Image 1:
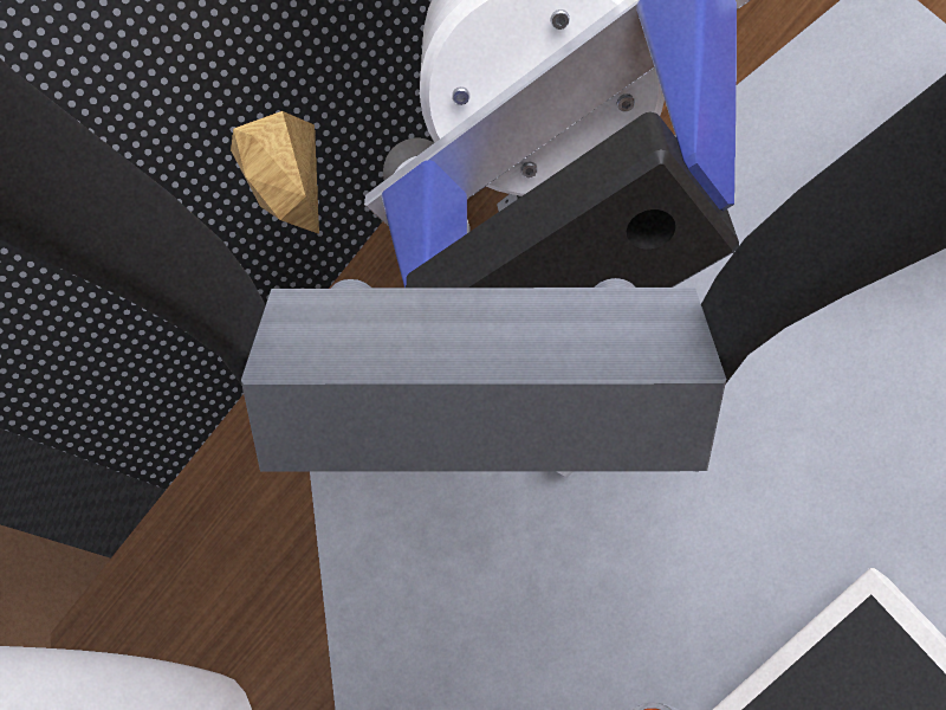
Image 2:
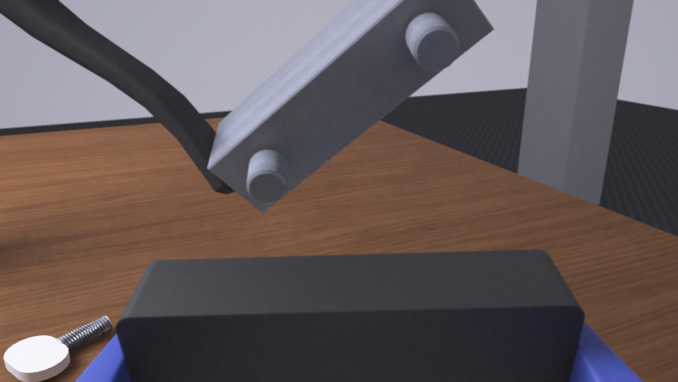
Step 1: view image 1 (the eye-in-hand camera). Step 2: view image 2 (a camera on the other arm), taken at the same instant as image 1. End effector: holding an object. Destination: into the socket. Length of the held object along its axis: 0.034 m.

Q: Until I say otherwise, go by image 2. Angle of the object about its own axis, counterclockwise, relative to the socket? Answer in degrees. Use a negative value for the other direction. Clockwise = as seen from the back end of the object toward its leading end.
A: -39

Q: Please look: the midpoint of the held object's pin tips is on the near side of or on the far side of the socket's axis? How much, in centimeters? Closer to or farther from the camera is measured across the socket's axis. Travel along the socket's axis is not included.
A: Near side, 2.61 cm

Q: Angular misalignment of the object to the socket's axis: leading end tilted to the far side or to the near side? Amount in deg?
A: Far side, 6 degrees

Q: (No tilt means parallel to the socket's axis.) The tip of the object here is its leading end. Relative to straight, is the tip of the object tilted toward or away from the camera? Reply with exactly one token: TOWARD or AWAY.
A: AWAY

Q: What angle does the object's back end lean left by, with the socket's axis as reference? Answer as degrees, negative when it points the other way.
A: 4

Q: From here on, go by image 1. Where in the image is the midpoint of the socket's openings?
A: (559, 285)

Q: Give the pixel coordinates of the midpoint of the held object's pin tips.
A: (482, 298)

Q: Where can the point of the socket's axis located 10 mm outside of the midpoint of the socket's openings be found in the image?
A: (562, 317)

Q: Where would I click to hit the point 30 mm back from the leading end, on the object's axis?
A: (483, 410)

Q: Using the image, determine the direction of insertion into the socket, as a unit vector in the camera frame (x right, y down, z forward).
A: [-0.01, -0.70, 0.71]

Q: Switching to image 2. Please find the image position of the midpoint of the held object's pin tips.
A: (346, 124)

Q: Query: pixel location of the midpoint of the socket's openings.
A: (351, 311)

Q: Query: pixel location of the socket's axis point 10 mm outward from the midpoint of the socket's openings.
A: (350, 278)

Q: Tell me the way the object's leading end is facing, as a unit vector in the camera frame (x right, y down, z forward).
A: [0.07, 0.56, -0.83]

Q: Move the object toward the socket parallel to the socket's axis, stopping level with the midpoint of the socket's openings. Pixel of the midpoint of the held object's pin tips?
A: (349, 185)

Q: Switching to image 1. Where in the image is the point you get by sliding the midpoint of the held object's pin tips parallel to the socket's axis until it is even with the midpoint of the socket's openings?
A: (480, 208)
